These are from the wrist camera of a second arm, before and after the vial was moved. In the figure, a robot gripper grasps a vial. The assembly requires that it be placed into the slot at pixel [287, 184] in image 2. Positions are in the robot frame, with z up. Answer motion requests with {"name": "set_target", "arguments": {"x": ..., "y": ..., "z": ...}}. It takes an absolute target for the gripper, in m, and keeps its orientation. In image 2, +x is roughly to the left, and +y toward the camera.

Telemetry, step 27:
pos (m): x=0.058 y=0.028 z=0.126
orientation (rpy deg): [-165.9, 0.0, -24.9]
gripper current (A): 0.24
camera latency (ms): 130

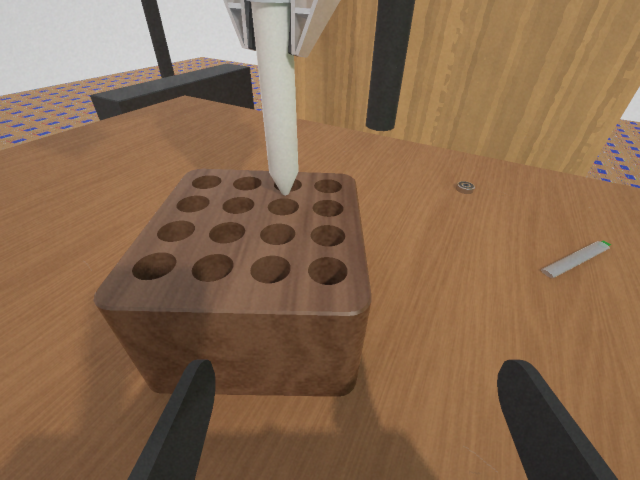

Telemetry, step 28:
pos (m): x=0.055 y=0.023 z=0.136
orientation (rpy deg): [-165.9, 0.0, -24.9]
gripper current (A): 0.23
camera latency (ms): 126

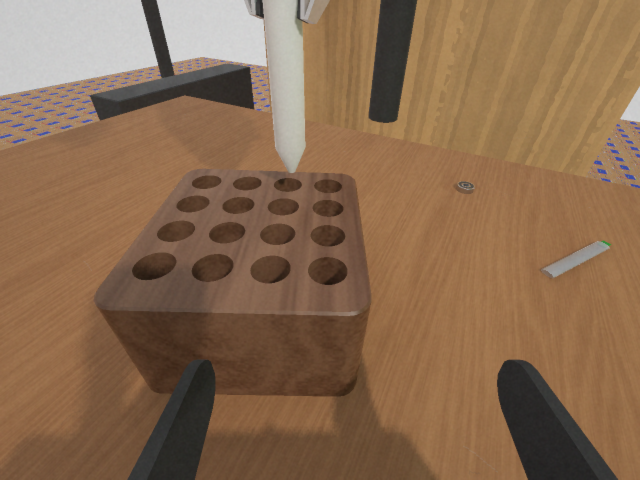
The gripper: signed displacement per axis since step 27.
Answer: x=-0.003 y=-0.005 z=0.010
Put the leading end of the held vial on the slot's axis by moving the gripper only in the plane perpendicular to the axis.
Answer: {"name": "set_target", "arguments": {"x": 0.058, "y": 0.017, "z": 0.136}}
